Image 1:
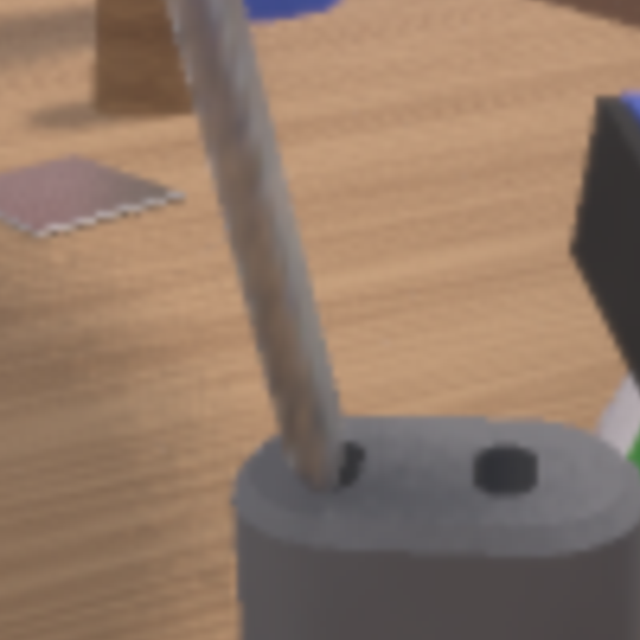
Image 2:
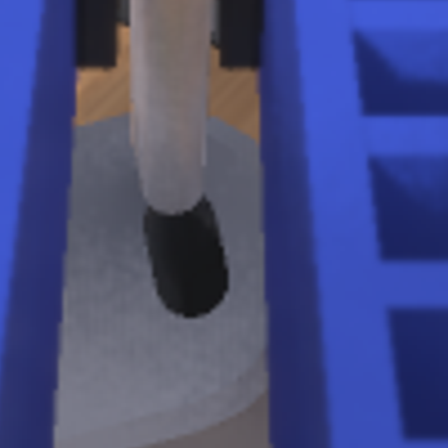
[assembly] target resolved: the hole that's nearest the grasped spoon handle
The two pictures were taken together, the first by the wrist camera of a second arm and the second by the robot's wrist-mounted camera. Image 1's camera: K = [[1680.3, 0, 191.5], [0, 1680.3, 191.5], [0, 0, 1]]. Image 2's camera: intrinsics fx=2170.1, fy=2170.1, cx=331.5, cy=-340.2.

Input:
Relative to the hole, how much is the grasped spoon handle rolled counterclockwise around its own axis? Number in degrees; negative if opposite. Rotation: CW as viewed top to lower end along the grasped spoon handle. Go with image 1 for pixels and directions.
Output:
-1.0
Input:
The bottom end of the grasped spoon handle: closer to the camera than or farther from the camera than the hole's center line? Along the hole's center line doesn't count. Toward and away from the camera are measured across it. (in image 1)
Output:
Closer
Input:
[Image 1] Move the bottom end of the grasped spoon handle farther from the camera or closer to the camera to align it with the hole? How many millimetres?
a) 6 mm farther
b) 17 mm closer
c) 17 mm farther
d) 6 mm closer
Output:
a
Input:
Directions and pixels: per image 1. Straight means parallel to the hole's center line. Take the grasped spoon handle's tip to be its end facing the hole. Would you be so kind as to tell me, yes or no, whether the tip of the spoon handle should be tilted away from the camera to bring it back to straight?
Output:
No
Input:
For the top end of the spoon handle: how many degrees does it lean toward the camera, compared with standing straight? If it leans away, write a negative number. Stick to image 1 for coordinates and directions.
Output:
+7.3°
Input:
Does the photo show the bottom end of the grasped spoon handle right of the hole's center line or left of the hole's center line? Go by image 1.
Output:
Left
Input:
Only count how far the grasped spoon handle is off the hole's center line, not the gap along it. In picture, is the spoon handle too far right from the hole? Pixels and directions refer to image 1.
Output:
No
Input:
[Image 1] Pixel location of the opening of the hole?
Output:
[331, 464]
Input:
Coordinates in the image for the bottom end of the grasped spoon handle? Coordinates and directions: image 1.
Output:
[324, 474]
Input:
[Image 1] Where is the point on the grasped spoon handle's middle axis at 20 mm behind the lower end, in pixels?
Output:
[278, 292]
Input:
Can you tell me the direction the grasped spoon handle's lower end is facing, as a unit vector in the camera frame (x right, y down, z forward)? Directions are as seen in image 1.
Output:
[0.24, 0.89, 0.39]
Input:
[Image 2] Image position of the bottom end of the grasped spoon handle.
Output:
[166, 178]
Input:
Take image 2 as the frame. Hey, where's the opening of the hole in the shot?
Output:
[185, 251]
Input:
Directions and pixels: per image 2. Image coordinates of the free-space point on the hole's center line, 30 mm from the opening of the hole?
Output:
[144, 164]
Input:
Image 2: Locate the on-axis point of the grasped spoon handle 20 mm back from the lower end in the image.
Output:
[168, 69]
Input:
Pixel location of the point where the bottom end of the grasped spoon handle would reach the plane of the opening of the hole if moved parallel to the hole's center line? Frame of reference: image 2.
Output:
[169, 183]
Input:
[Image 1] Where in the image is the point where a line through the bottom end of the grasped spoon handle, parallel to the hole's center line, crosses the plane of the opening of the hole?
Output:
[325, 492]
